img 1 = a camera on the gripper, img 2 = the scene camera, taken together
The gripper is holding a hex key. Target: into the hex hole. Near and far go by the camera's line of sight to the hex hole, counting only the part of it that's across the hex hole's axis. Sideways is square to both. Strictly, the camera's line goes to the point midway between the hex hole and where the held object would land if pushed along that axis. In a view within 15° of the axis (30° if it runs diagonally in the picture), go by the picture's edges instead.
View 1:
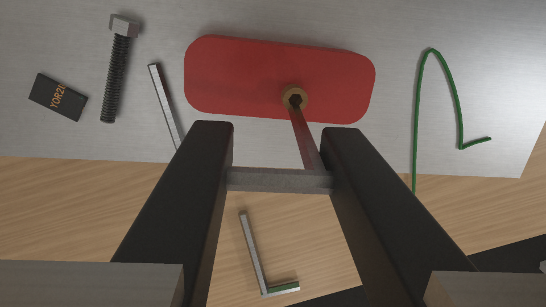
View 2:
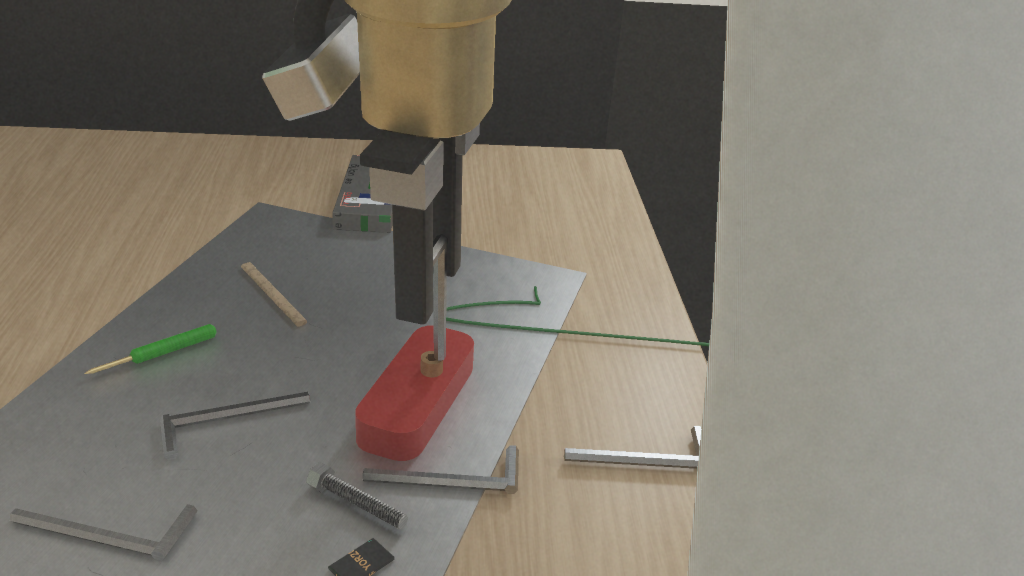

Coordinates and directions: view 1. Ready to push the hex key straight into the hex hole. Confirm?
No. Tilt the hex key's back end 2.6° right and 2.3° away from the camera, pivoting on its tip. Turn it 3.0° clockwise, as seen from its back end. Move the hex key 3 mm right and 4 mm towards the camera. Then slide it straight in.
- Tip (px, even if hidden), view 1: (294, 109)
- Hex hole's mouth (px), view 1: (295, 100)
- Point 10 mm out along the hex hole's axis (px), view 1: (298, 105)
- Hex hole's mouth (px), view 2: (432, 357)
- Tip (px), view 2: (439, 357)
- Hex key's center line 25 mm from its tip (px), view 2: (439, 322)
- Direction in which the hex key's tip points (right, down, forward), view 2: [-0.05, 0.81, 0.58]
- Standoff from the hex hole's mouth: 1 mm
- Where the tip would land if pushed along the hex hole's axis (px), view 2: (439, 359)
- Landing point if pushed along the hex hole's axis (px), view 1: (294, 109)
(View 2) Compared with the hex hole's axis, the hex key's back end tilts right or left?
Left
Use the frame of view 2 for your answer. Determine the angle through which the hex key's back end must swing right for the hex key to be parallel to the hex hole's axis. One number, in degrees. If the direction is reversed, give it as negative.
1.5
